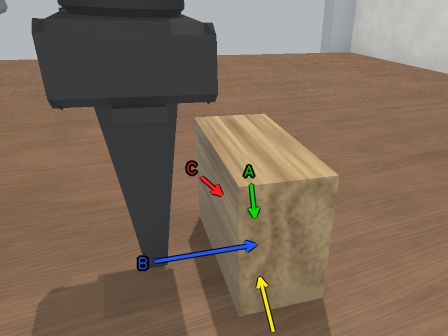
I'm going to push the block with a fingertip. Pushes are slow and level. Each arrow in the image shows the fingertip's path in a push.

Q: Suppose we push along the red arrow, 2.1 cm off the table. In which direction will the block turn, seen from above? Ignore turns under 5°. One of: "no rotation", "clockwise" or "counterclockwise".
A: no rotation
